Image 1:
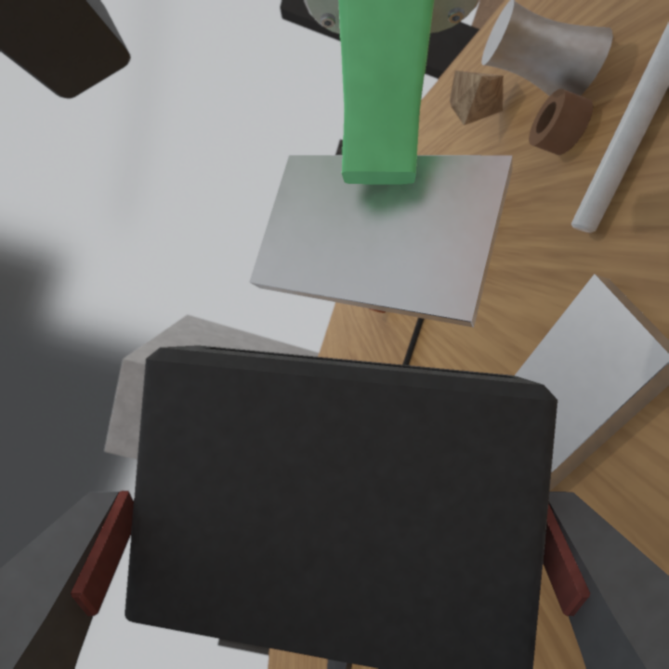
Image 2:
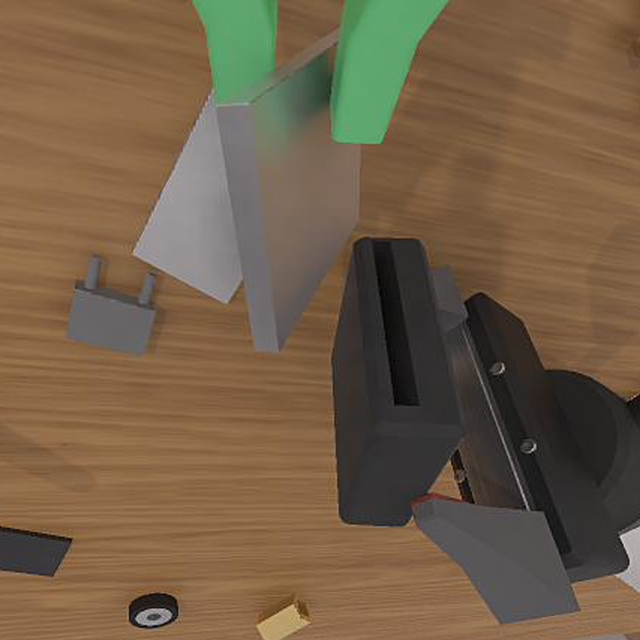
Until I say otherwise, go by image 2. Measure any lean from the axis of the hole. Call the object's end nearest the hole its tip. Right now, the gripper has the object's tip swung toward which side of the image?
Right

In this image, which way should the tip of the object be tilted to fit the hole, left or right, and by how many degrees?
Left, 10 degrees

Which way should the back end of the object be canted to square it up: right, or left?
It should be canted right.

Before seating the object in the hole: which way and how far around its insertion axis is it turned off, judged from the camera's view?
clockwise 19°

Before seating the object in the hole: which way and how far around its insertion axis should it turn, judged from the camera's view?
counterclockwise 19°

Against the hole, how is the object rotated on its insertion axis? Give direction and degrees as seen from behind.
Clockwise 19°

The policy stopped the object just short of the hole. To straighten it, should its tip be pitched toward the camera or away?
Its tip should be pitched away from the camera.

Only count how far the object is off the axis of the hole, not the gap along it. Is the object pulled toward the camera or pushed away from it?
pulled

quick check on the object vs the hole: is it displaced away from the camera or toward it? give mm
toward the camera, 9 mm

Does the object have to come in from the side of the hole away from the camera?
No

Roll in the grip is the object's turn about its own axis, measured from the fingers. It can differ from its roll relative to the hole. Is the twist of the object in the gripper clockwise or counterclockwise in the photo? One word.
clockwise

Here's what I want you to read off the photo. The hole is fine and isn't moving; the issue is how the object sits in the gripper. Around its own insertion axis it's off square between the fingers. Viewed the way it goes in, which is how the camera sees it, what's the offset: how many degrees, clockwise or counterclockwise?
20 degrees clockwise

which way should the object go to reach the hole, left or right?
right

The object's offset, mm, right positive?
-22 mm
